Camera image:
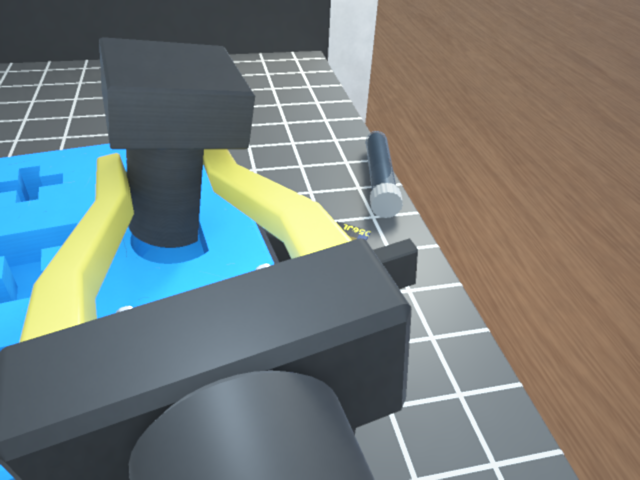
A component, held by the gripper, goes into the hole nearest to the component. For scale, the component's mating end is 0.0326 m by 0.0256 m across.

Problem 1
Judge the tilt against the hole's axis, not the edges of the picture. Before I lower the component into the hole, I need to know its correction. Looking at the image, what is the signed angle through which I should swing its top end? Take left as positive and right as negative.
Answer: 9°
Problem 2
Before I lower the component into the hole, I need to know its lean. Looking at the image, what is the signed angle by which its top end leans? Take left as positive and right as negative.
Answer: -9°
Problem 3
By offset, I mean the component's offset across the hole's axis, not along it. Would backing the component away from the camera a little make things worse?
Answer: Yes
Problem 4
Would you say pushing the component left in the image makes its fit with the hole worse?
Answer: Yes
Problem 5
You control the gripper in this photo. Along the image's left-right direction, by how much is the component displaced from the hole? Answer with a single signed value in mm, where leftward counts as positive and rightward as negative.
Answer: +1.9 mm
